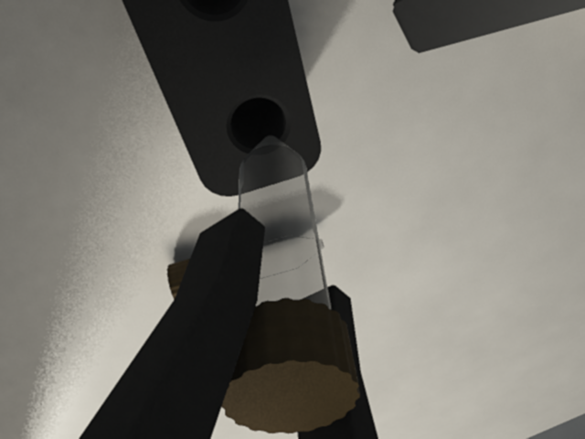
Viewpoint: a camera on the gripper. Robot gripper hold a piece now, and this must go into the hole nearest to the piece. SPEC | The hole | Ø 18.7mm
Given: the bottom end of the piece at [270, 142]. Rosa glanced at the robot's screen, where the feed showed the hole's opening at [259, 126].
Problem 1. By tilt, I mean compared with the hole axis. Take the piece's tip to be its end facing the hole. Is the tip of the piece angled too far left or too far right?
Too far right
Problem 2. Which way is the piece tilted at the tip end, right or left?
Right
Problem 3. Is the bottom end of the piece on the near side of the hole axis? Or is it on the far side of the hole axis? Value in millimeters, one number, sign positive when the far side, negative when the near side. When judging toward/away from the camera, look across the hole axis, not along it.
-4.2
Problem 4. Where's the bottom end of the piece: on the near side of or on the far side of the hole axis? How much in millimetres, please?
near side, 4.2 mm
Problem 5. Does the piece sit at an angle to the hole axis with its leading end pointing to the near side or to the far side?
near side
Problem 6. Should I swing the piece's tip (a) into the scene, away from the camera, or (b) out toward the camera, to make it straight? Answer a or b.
a
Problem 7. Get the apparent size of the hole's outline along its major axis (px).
56 px
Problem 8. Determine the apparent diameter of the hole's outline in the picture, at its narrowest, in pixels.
51 px
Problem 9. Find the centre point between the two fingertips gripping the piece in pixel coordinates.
[280, 269]
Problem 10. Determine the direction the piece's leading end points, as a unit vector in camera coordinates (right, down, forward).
[-0.08, -0.64, 0.76]
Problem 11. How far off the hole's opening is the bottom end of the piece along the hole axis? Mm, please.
21.5 mm
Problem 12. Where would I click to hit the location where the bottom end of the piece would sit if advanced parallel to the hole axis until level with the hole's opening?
[261, 113]
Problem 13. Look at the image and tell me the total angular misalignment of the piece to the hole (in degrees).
7°
